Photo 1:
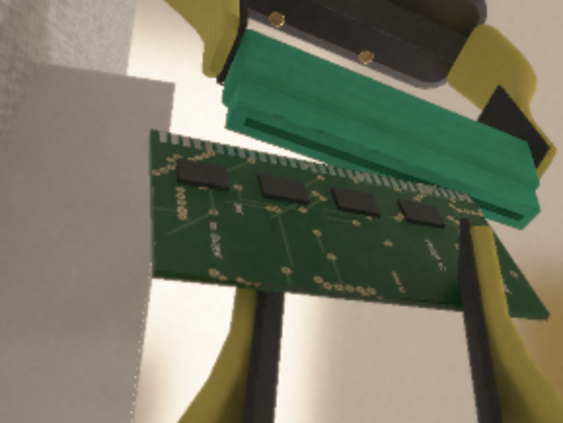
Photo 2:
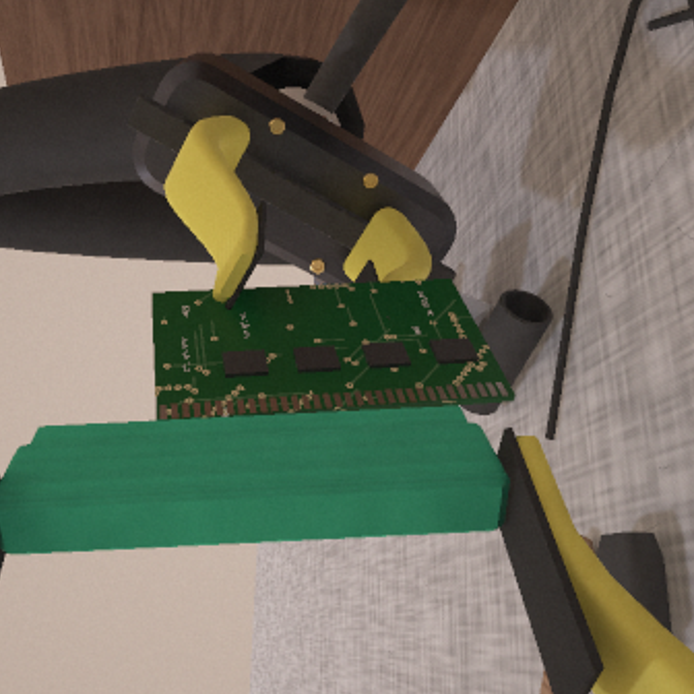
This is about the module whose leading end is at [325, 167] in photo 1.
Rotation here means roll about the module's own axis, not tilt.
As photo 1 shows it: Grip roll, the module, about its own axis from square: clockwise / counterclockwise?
Clockwise

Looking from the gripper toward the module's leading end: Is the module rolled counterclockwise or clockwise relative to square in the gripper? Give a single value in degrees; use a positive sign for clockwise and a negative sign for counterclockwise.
26

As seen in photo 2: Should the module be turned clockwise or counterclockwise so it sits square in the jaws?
Clockwise
